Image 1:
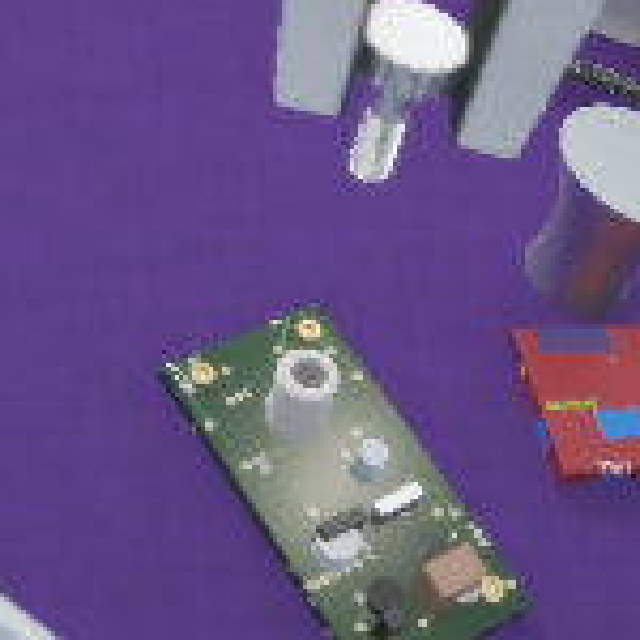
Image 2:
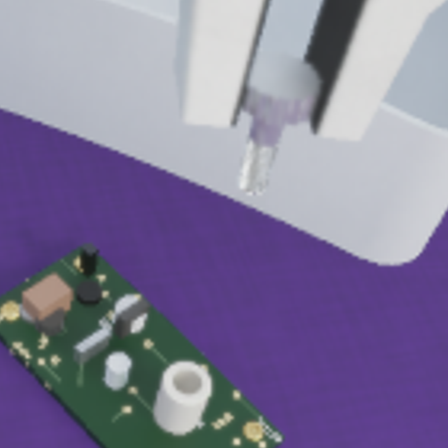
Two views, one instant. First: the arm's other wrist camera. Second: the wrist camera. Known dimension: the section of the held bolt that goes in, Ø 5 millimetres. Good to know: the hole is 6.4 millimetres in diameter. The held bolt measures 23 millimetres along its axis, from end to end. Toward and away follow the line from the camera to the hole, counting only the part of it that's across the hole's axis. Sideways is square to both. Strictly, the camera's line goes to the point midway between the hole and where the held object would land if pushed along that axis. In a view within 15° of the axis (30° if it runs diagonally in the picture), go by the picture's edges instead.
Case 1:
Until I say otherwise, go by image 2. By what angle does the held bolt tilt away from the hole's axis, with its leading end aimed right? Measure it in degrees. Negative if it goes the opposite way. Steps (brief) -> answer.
Leading end at [251, 184]
20 mm back along its center line: [276, 90]
If it were straight, that would be at [280, 93]
The difference has a component of 5.3 px left
At about 6.95 px/mm, that's 5.3 / 6.95 = 0.8 mm
Its tail end leans asin(0.8 / 20) = 2° that way, so its leading end points right
Answer: 2
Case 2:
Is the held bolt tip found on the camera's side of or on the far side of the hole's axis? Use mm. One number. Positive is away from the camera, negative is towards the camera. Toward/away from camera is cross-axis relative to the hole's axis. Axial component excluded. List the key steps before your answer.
Image 2: leading end at [251, 184], hole at [187, 382]
Image 1: leading end at [367, 169], hole at [309, 373]
Let g be the gap along the axis, d the offset away from image 2's camera, and s the offset to the right in image 2
s ≈ -0.6 mm
In image 2 it looks 34.1 mm out along the axis: 0.53 g + 0.85 d = 34.1
In image 1 it looks 27.0 mm out along the axis: 0.6 g - 0.78 d + 0.17 s = 27.0
Solving: g = 53.8 mm, d = 6.6 mm
Answer: 6.6
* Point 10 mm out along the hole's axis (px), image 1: [320, 337]
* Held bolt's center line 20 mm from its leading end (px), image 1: [409, 53]
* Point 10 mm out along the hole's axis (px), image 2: [196, 356]
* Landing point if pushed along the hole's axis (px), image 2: [193, 357]
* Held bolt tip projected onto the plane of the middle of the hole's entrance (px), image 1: [294, 401]
